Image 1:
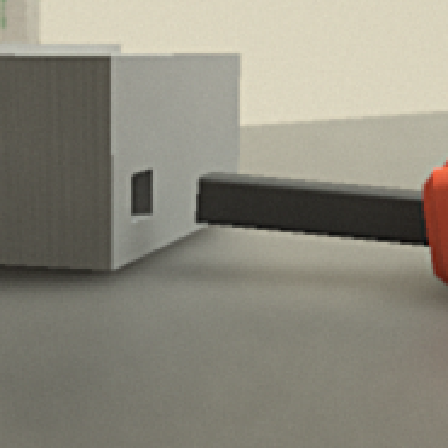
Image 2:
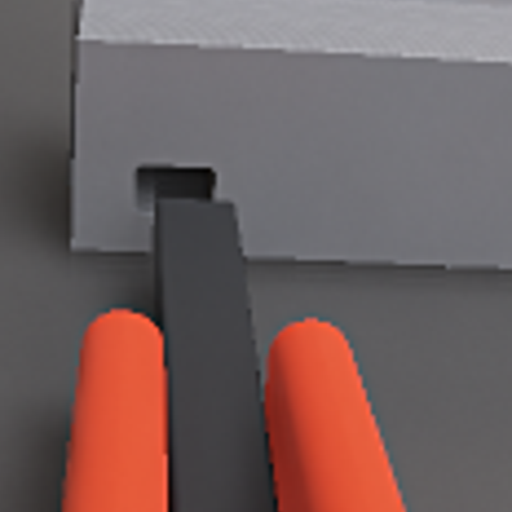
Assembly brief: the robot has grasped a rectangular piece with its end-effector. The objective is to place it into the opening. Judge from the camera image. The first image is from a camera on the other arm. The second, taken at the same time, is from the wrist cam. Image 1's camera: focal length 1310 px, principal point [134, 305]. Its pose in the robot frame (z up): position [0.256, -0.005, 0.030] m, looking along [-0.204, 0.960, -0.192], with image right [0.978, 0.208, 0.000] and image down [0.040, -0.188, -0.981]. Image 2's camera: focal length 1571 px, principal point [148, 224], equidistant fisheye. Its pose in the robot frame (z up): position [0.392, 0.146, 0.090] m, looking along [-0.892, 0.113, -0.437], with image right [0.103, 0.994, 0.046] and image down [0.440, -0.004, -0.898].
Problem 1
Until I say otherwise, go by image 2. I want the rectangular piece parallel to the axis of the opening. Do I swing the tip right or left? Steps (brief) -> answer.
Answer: Tip at [193, 223]
50 mm back along its center line: [219, 495]
If it were straight, that would be at [202, 467]
The difference has a component of 16.6 px right
At about 11.13 px/mm, that's 16.6 / 11.13 = 1.5 mm
Its back end leans asin(1.5 / 50) = 2° that way, so its tip points left
Answer: Right
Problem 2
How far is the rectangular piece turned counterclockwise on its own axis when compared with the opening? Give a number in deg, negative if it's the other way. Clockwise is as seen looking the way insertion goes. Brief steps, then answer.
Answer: Across its tip, its midline runs from [153, 222] to [234, 224]
Matched to the opening, that would run from [153, 222] to [234, 224]
So it's rolled about 0°
Answer: 0
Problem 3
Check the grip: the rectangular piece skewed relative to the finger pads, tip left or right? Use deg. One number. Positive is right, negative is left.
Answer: -2
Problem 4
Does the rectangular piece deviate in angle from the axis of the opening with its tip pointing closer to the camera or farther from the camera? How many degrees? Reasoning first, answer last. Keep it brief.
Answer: If it were straight, the rectangular piece would be seen about 26° from end-on
It's seen about 30° from end-on
Its back end leans 30 - 26 = 4° farther from the camera, so its tip points closer to the camera
Answer: 4° closer
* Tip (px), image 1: [204, 197]
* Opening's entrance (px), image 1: [142, 195]
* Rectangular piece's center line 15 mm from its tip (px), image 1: [313, 207]
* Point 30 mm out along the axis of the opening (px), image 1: [361, 203]
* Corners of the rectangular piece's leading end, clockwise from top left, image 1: [197, 176], [213, 171], [210, 216], [194, 224]
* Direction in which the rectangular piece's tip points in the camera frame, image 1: [-0.96, -0.11, 0.27]
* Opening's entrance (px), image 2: [174, 191]
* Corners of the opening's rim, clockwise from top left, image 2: [135, 164], [216, 168], [213, 218], [133, 214]
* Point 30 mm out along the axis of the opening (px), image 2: [176, 311]
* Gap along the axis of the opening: 8.3 mm
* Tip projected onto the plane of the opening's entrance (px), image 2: [192, 194]
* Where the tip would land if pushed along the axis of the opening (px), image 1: [147, 194]
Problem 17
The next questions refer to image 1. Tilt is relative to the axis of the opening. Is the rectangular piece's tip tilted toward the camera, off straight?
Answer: Yes.
